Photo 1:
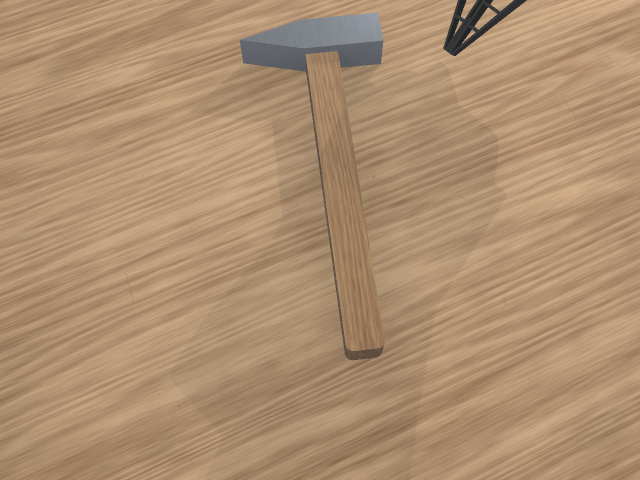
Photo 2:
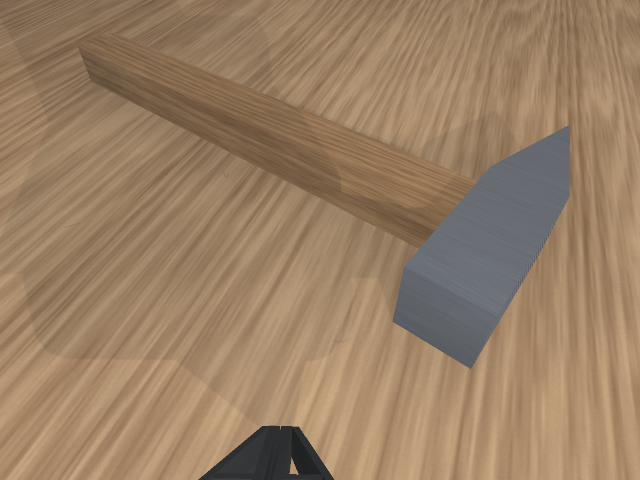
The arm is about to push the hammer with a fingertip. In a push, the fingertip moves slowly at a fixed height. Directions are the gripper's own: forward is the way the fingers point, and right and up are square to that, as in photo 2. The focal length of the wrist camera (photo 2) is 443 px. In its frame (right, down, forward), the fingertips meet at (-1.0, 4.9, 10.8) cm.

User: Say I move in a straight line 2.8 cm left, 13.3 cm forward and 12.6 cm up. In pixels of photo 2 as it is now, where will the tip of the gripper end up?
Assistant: (254, 87)

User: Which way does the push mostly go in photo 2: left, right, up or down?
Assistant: up

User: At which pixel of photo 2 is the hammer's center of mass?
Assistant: (453, 217)

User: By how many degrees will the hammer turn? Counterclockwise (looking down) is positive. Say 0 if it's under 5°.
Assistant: -19
